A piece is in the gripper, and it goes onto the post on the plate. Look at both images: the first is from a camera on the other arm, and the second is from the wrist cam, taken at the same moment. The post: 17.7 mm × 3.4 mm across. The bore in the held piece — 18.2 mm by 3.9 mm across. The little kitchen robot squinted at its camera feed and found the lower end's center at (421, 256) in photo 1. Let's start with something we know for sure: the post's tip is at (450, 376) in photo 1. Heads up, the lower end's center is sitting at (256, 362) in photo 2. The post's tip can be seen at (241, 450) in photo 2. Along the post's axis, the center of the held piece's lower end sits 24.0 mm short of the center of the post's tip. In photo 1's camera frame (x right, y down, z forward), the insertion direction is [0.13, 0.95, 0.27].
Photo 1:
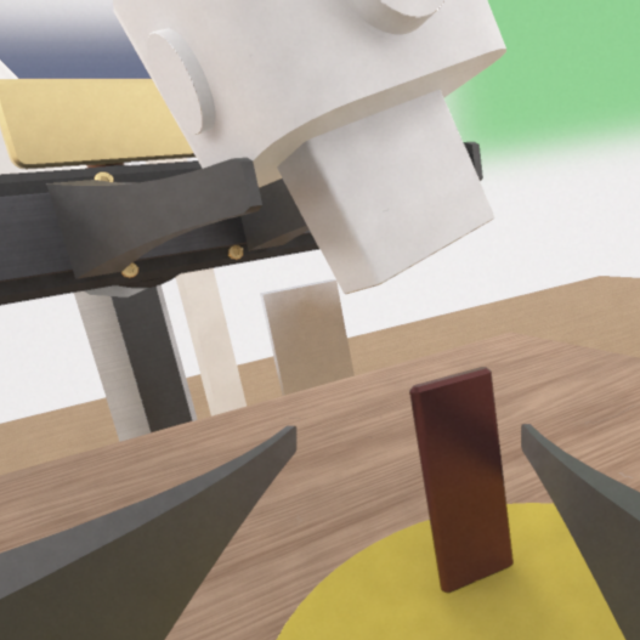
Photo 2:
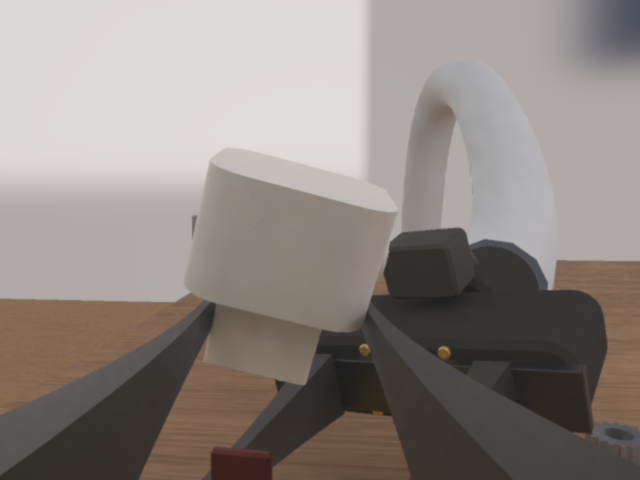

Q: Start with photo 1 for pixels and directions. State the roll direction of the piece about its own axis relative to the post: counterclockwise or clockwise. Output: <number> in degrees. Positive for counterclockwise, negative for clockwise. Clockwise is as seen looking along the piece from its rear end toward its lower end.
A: 12.7

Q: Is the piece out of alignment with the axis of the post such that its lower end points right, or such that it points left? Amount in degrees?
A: 17.7 deg right

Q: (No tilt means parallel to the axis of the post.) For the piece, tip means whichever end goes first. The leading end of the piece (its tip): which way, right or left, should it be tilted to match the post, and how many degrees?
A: Left, 17.7°

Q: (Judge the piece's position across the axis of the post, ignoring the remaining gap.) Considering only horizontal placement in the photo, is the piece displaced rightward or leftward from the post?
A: It's displaced leftward.

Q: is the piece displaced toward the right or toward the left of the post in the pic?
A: toward the left

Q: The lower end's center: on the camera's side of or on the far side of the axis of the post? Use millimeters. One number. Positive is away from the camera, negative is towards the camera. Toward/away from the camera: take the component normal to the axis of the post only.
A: -4.3

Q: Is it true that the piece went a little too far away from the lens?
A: No
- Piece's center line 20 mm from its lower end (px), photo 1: (368, 146)
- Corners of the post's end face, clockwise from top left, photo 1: (412, 385), (483, 366), (487, 367), (415, 387)
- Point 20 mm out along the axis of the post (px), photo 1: (436, 274)
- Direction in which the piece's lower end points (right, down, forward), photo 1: [0.43, 0.86, 0.27]
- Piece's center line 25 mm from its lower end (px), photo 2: (278, 279)
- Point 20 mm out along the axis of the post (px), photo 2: (240, 379)
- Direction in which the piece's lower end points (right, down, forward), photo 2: [-0.26, 0.93, 0.26]
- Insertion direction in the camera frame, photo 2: [0.00, 0.99, 0.10]
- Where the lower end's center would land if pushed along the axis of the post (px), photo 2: (257, 446)
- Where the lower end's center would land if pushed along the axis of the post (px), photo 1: (439, 384)

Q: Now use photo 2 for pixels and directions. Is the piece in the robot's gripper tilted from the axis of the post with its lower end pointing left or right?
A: Left

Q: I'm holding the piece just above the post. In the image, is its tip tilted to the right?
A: No
